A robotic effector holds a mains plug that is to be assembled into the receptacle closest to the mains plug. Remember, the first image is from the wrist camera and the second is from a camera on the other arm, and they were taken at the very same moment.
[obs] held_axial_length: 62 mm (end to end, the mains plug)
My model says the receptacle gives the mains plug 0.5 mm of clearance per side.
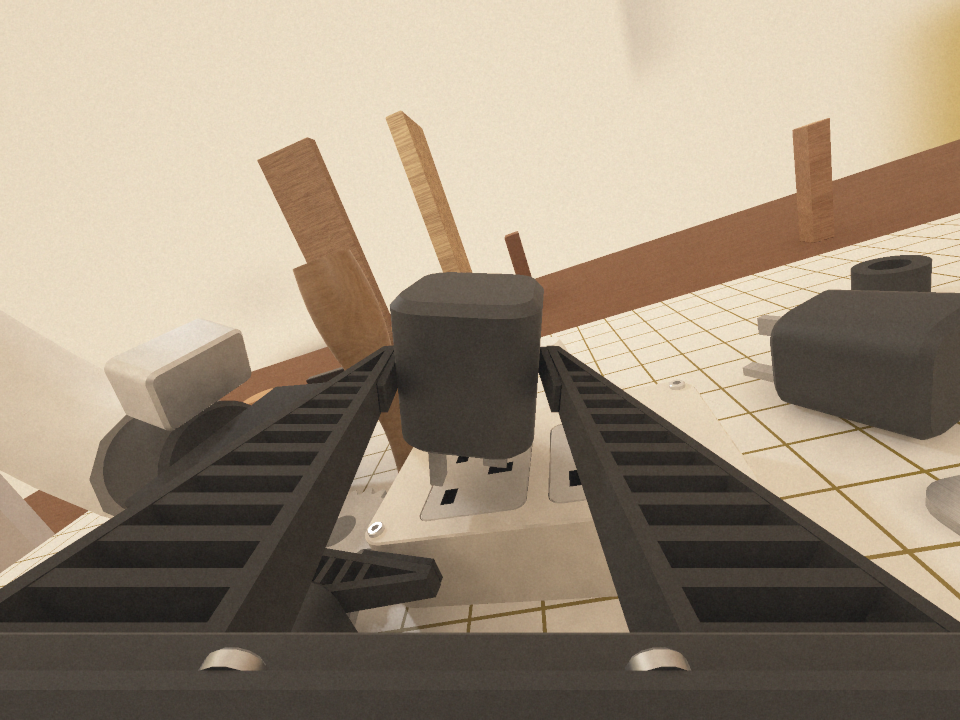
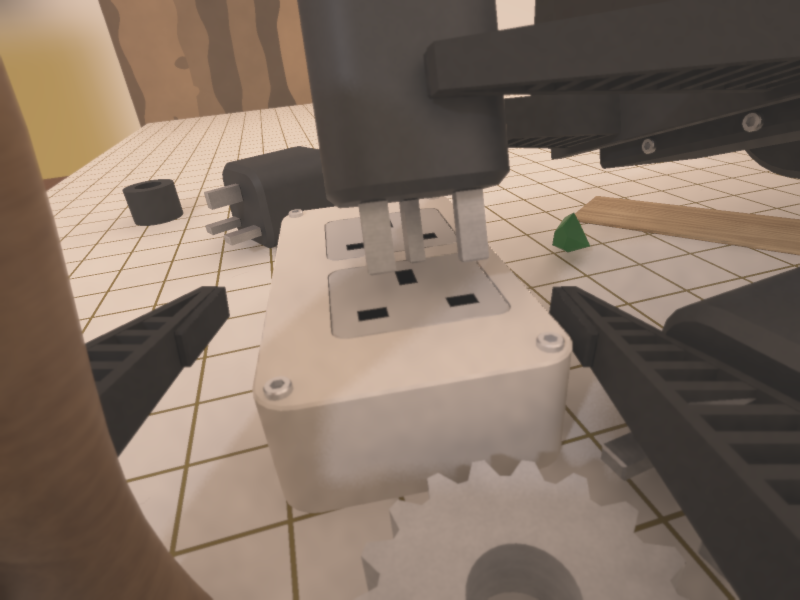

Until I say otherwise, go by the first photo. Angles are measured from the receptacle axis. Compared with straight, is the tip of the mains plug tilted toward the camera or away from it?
The tip is tilted 9° away from the camera.

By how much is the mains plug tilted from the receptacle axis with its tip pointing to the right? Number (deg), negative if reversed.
-18

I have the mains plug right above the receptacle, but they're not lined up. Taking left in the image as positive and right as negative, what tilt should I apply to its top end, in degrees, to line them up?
18°

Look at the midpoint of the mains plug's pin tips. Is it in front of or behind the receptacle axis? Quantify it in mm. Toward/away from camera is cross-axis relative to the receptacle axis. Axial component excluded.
3.0 mm in front

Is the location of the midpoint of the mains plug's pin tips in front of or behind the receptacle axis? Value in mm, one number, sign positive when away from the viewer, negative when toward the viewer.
-3.0

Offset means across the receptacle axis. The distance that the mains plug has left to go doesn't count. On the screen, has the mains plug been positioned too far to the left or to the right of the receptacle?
It has been positioned too far to the left.

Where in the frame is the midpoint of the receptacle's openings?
(480, 471)

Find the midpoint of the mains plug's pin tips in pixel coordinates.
(473, 461)

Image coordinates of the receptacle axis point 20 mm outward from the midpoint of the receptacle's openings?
(461, 424)

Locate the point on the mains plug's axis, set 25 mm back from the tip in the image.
(473, 399)

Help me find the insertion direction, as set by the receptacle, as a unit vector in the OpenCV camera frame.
[0.33, 0.89, 0.31]

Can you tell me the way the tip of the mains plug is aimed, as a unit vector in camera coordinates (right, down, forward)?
[0.00, 0.92, 0.40]

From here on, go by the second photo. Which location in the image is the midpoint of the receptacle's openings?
(410, 289)

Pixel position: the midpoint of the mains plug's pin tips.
(421, 263)

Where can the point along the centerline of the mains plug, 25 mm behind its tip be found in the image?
(408, 162)

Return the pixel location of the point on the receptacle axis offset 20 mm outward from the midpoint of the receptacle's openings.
(404, 215)

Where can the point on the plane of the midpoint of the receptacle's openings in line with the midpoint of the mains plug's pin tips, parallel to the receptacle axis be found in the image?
(422, 286)

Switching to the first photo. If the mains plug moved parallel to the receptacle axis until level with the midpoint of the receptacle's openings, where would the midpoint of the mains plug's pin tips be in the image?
(480, 477)

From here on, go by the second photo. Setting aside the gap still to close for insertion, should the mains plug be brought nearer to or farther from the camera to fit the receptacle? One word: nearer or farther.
nearer

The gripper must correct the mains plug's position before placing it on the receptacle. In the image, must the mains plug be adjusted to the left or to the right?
To the left

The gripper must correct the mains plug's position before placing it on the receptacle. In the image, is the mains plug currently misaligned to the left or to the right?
To the right
